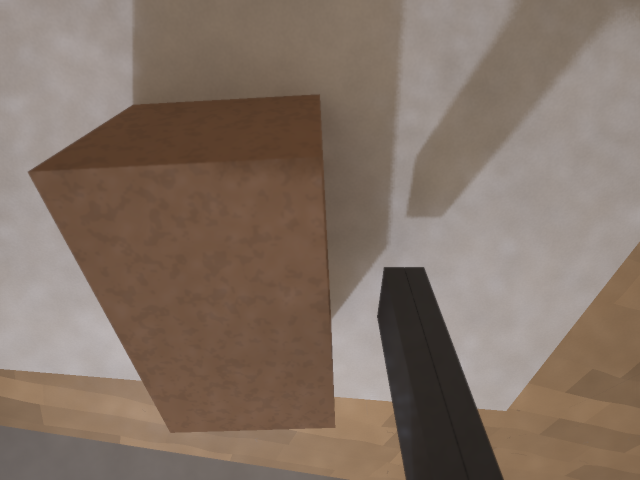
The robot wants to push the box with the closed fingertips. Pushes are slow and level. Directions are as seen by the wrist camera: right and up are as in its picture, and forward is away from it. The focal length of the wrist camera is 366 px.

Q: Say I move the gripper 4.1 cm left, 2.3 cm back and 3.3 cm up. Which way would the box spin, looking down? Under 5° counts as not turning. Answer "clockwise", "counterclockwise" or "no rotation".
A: counterclockwise

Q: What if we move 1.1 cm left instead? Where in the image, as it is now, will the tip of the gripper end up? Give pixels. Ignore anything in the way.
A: (364, 291)

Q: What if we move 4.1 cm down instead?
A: (398, 422)

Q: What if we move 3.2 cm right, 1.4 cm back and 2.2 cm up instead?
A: (524, 218)

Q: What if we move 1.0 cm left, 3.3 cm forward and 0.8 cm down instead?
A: (355, 299)

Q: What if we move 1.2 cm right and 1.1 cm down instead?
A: (437, 327)

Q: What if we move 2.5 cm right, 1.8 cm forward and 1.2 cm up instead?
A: (456, 253)
